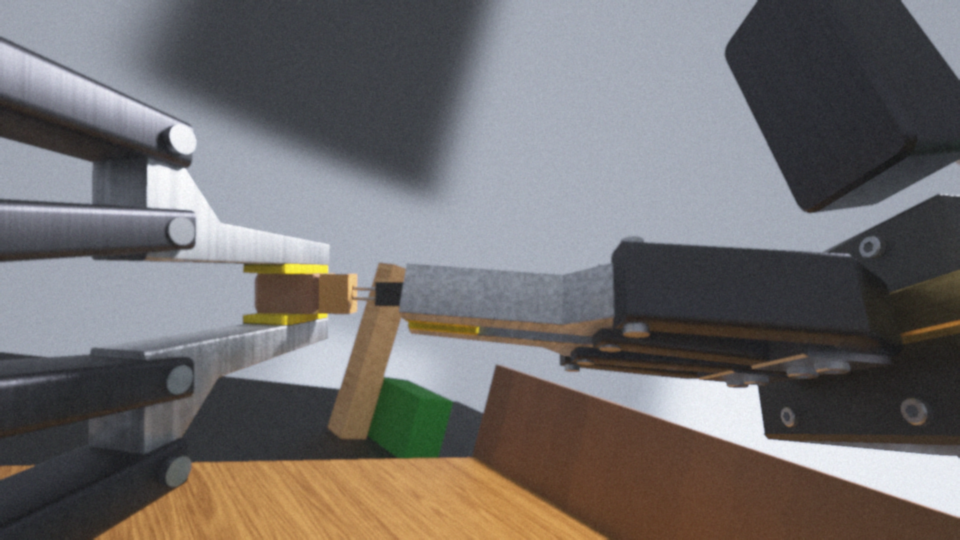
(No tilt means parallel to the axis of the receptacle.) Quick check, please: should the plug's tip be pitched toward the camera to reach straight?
Yes
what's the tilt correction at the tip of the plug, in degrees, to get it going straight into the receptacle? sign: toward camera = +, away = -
+9.2°
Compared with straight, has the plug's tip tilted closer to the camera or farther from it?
Farther from the camera.
